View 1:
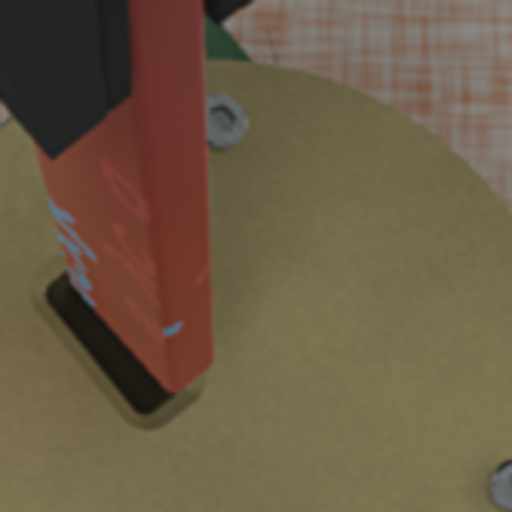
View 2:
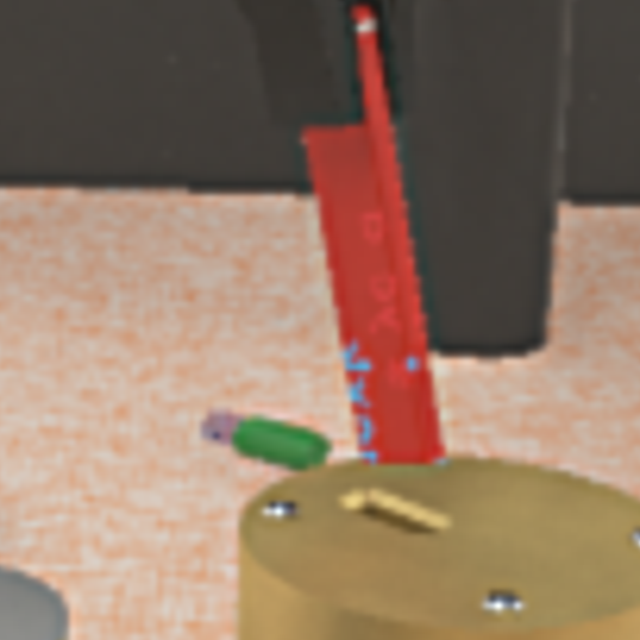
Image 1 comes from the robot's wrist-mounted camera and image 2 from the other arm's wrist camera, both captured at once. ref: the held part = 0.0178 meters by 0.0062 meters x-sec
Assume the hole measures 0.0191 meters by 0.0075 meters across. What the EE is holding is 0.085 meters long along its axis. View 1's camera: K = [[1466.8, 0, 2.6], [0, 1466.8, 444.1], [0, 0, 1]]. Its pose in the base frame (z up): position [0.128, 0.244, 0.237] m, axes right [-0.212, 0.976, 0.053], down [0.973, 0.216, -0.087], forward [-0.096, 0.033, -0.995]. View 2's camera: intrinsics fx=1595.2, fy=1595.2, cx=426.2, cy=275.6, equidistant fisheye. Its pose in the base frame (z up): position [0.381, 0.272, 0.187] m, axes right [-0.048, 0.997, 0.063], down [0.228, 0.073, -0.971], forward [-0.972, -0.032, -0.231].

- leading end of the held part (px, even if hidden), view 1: (141, 320)
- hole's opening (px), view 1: (118, 333)
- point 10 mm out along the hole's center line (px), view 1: (130, 318)
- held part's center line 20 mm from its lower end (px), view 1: (129, 245)
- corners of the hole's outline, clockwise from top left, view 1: (39, 288), (91, 248), (196, 379), (145, 420)
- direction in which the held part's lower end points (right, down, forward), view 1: [0.15, 0.27, 0.95]
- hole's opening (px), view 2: (394, 511)
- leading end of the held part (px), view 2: (403, 461)
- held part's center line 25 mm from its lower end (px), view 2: (381, 331)
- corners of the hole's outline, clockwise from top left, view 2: (344, 501), (371, 492), (444, 521), (417, 531)
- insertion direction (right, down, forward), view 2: [-0.06, 0.97, 0.23]
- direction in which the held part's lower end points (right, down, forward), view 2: [0.17, 0.98, 0.08]
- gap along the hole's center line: 10.4 mm
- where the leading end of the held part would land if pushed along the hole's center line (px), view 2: (400, 512)
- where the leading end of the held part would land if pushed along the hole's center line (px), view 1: (128, 336)
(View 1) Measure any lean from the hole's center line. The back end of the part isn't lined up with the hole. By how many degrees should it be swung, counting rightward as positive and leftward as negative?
+11°
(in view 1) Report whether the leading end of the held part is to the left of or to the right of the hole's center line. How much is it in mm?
right, 1.2 mm
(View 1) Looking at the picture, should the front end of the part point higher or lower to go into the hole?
higher
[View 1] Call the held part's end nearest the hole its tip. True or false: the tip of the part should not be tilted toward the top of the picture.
False
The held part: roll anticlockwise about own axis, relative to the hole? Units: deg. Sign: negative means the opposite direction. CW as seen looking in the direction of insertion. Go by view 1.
0
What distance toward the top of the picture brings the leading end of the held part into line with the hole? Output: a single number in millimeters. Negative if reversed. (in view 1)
0.3
